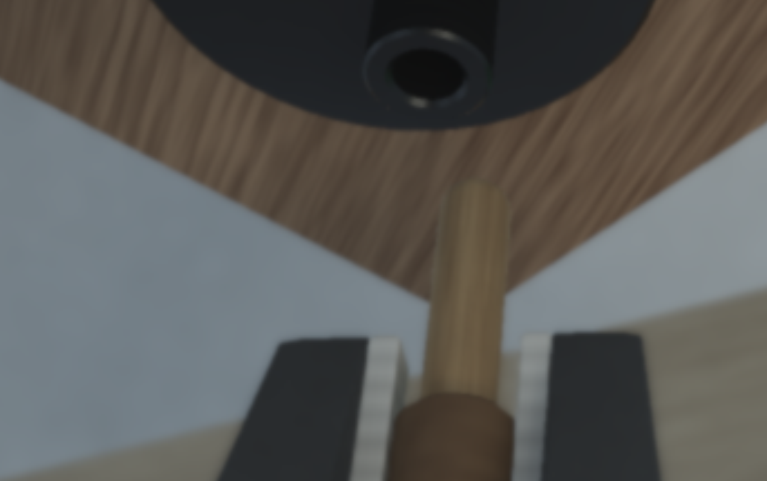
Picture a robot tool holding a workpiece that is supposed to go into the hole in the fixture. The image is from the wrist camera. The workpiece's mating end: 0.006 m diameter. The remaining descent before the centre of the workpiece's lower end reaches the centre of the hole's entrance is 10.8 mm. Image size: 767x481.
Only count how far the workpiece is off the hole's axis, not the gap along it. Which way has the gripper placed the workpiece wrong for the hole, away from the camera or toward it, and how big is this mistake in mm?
Away from the camera, 1.3 mm.

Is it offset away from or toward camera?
Away

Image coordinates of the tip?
(477, 187)

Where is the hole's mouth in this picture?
(427, 78)

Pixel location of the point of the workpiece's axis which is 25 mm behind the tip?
(455, 444)

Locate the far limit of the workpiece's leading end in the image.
(476, 197)

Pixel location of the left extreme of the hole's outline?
(390, 74)

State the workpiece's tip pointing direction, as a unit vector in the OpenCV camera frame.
[0.00, -0.77, 0.64]

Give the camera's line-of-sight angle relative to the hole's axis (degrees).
45°

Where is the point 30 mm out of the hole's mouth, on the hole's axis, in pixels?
(391, 361)

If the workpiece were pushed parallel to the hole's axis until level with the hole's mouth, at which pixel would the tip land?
(485, 95)

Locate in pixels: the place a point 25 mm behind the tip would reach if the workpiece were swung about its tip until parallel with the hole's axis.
(455, 444)
